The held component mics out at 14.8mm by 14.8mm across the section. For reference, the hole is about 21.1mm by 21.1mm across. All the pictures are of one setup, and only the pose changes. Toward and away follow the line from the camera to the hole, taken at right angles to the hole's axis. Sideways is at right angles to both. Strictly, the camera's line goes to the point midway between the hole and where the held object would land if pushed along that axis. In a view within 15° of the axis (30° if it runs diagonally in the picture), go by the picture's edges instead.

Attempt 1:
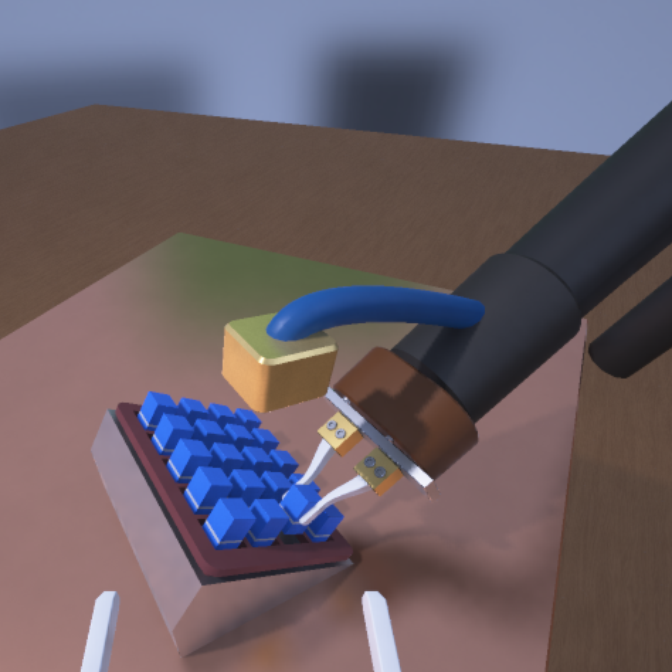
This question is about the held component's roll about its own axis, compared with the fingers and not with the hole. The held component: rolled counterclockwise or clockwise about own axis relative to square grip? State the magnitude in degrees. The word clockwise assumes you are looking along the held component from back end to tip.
0°

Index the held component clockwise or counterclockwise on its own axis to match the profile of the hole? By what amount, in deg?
0°

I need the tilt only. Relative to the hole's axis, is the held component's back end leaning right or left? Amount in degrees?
0°

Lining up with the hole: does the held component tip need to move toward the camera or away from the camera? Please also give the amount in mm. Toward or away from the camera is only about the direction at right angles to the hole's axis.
0.9 mm toward

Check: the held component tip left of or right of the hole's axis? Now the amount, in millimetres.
2.0 mm left

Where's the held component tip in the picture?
(286,525)

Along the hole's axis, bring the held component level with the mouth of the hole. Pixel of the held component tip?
(284,527)

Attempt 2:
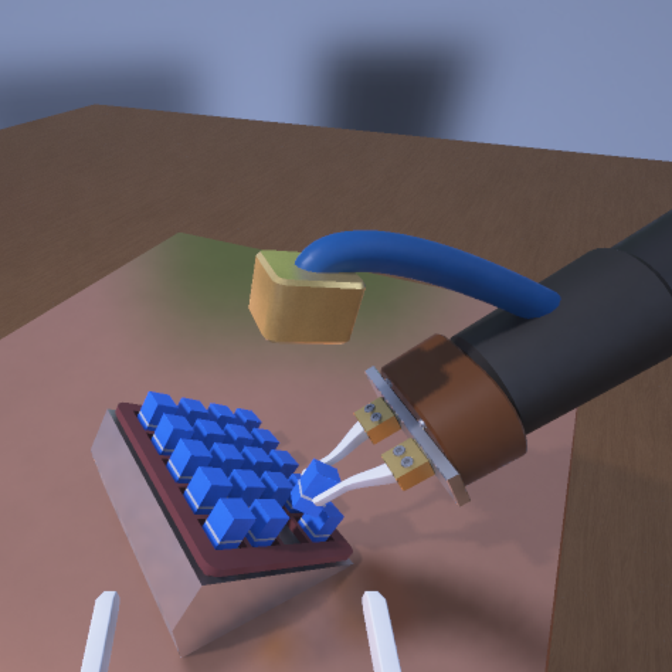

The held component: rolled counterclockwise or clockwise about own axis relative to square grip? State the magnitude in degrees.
17° clockwise

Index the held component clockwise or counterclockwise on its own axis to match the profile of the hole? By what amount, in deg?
33° counterclockwise

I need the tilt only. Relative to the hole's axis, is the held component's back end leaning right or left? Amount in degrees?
0°

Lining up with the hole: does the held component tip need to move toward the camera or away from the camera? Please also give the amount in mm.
4.0 mm away

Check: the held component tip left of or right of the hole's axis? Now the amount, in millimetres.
0.9 mm left

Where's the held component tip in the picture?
(303,505)

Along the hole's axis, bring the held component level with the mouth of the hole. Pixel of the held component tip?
(283,532)

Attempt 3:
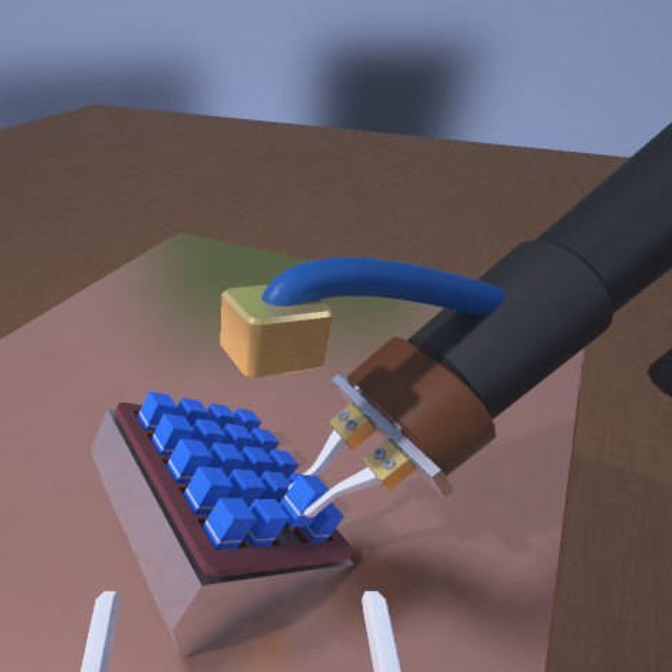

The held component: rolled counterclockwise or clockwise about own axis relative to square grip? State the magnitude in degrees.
8° counterclockwise

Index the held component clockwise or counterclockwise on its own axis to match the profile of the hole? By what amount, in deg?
0°

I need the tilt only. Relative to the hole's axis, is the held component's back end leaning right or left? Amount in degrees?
0°

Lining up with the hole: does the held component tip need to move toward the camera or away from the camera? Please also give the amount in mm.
2.5 mm away

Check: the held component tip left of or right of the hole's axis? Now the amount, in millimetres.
1.9 mm left

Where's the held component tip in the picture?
(292,517)

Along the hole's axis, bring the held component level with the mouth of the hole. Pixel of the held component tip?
(283,530)

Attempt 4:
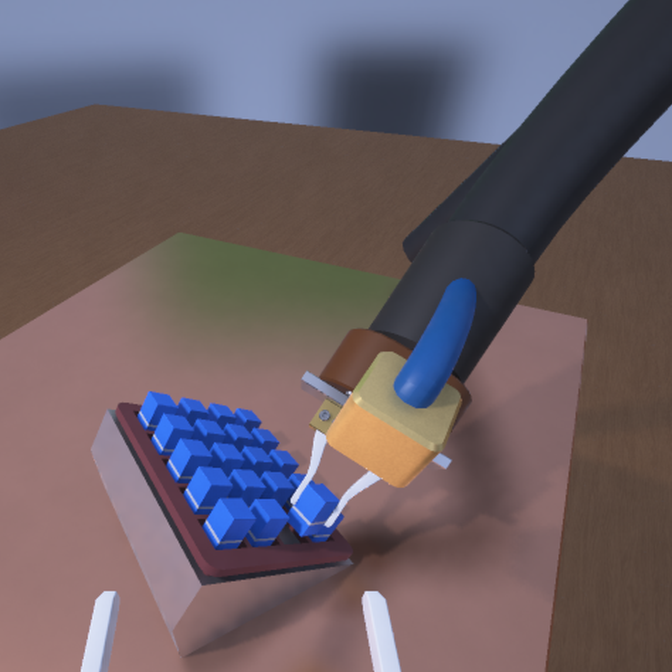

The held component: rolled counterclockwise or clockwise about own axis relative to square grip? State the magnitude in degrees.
29° clockwise

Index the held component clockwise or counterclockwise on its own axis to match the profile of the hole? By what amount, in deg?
6° clockwise

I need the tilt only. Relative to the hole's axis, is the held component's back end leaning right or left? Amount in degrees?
1° left

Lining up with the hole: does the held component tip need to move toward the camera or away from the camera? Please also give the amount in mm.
1.8 mm away

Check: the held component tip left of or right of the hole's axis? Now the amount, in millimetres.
4.8 mm right

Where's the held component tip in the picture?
(300,526)

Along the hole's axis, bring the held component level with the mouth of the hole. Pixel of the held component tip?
(293,536)

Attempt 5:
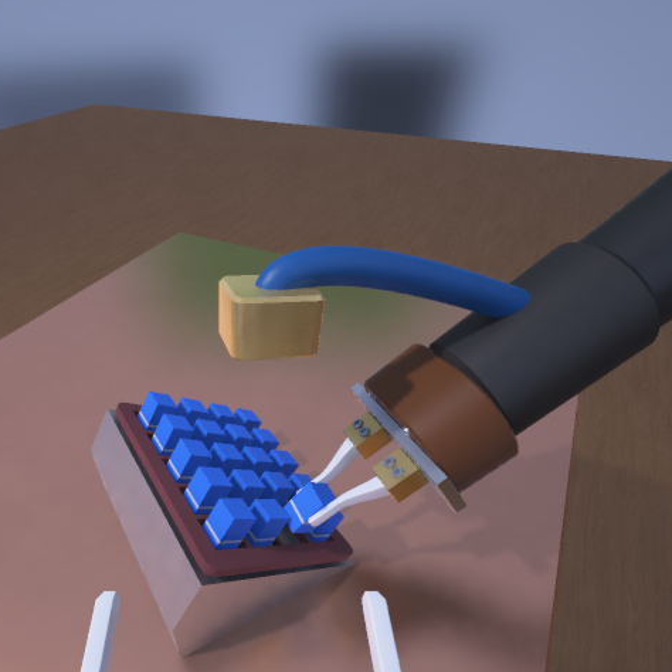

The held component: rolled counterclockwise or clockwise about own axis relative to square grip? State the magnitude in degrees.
18° counterclockwise

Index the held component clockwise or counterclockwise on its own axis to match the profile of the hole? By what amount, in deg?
1° counterclockwise

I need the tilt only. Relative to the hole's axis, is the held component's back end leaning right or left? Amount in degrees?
9° right

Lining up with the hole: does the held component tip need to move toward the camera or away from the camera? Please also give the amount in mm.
9.6 mm away

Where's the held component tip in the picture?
(295,521)

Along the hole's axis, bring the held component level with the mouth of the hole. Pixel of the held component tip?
(283,538)

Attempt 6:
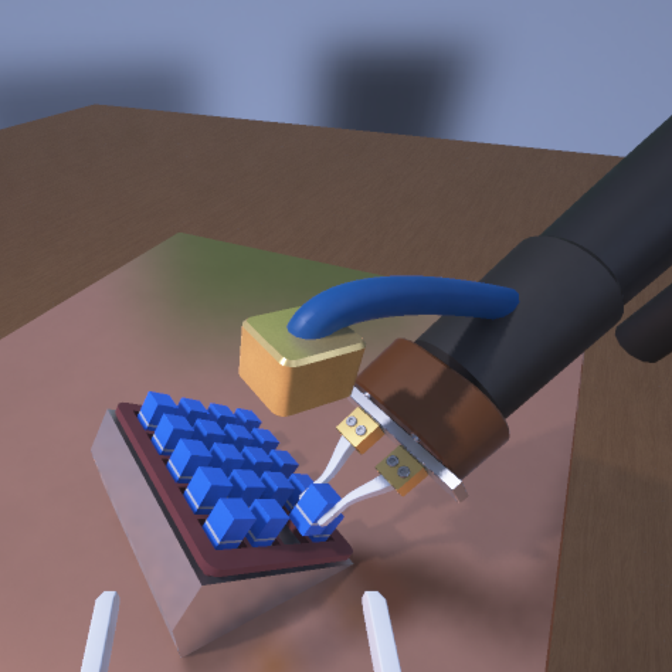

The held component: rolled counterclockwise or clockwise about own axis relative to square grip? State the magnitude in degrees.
0°

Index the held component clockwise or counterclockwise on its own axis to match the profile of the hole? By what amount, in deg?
0°

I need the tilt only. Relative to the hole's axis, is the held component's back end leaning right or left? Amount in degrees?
0°

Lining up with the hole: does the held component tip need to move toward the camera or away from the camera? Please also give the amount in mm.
3.9 mm away

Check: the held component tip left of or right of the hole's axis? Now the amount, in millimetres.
6.1 mm right

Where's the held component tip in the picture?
(304,525)

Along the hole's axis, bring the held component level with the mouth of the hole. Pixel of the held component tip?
(293,539)

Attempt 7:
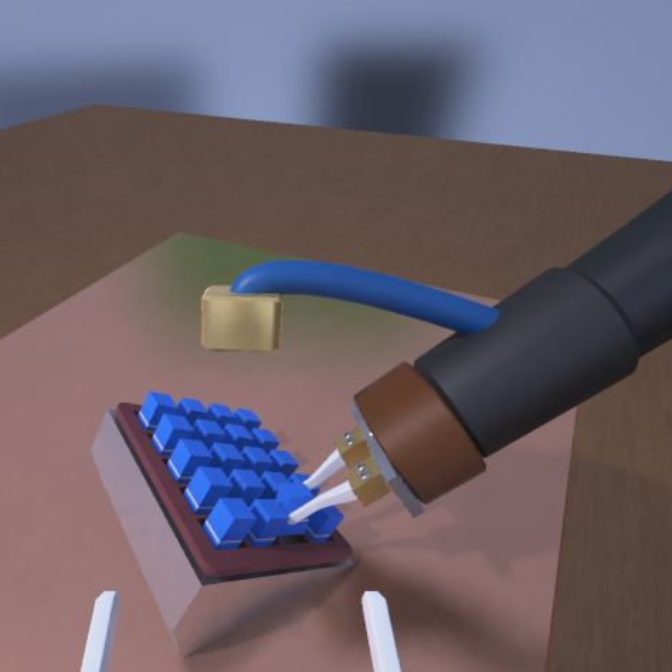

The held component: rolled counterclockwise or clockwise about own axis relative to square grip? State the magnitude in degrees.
17° counterclockwise

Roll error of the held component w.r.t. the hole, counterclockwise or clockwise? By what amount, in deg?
18° clockwise

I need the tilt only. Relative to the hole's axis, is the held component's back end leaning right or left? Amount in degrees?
19° left

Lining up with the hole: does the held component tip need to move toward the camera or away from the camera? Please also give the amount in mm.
2.6 mm away

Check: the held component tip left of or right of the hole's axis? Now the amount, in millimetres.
0.8 mm left

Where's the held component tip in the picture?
(287,527)

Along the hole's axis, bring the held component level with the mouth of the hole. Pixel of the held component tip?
(284,531)
